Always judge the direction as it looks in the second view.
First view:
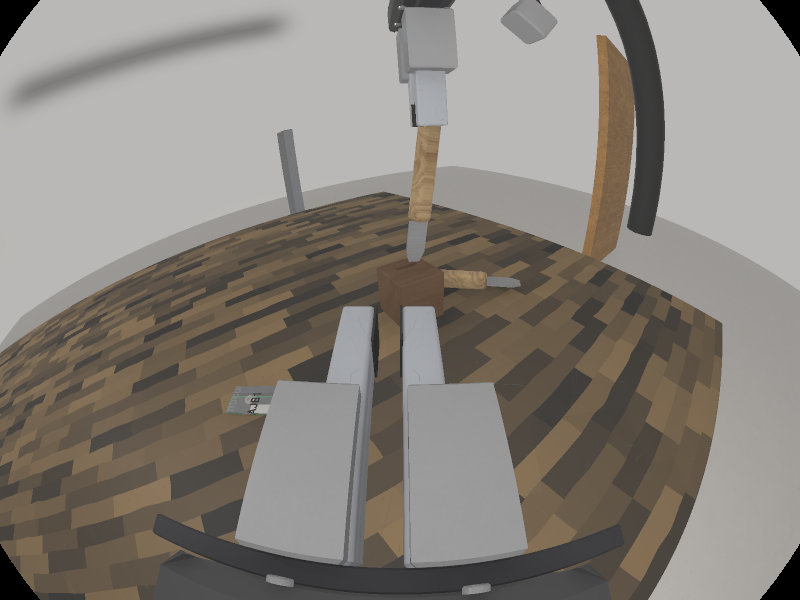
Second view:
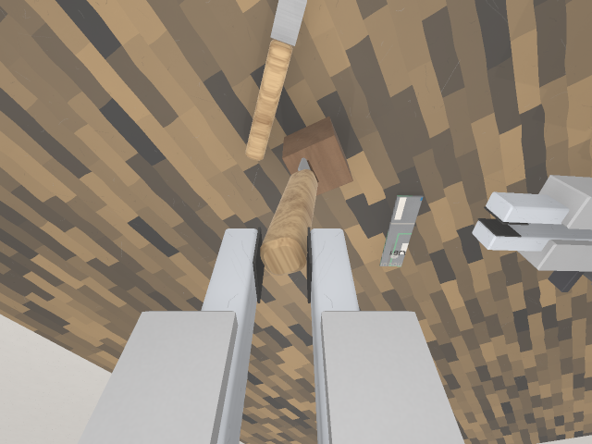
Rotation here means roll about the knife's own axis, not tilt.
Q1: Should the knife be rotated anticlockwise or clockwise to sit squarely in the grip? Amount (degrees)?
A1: clockwise, 23 deg
